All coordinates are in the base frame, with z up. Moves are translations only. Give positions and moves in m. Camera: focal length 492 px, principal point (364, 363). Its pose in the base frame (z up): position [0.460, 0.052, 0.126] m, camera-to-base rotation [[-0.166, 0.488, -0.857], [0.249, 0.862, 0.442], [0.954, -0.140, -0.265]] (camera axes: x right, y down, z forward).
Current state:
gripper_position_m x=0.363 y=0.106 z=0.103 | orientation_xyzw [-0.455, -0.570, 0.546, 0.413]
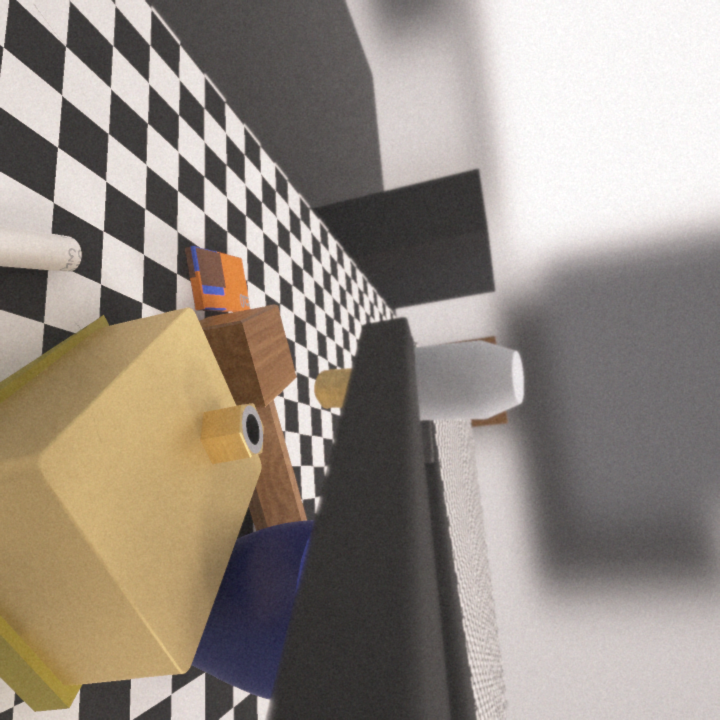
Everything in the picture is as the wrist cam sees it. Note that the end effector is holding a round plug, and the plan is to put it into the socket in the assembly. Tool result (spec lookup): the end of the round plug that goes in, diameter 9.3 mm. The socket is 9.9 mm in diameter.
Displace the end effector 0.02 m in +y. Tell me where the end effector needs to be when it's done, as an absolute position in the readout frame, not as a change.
x=0.363 y=0.126 z=0.103
